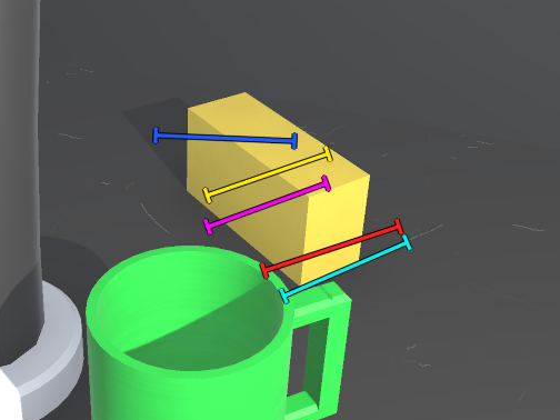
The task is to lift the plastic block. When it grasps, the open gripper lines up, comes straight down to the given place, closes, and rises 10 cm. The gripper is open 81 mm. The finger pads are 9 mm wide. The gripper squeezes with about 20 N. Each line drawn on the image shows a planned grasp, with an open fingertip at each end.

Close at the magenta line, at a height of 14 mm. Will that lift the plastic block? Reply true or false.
true
